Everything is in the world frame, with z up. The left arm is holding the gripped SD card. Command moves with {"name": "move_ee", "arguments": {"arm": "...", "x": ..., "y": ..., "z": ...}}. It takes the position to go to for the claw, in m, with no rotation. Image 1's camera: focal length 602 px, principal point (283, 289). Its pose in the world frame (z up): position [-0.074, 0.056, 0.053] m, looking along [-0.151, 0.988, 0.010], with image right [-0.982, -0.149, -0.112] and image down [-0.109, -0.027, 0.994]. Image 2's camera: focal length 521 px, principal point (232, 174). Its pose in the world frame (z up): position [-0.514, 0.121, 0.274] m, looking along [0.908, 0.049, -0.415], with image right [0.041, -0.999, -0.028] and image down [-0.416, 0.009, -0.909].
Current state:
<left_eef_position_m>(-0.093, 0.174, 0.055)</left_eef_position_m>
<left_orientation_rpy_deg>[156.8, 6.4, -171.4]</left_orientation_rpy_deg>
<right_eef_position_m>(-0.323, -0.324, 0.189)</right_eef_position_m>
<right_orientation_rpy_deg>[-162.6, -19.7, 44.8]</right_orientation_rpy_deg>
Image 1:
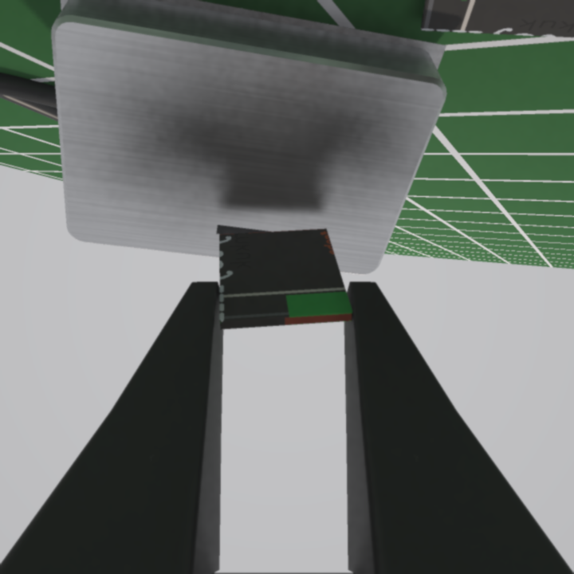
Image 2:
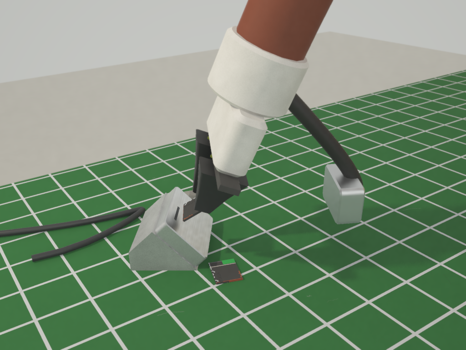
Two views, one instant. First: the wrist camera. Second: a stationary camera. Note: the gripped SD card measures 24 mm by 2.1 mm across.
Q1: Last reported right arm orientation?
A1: [-162.6, -19.7, 44.8]

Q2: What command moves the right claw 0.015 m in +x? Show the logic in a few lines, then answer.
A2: Now at (-0.323, -0.324, 0.189)
Move by (0.015, 0.000, 0.000)
x: -0.323 + 0.015 = -0.308
y: -0.324 + 0.000 = -0.324
z: 0.189 + 0.000 = 0.189
So: {"name": "move_ee", "arguments": {"arm": "right", "x": -0.308, "y": -0.324, "z": 0.189}}
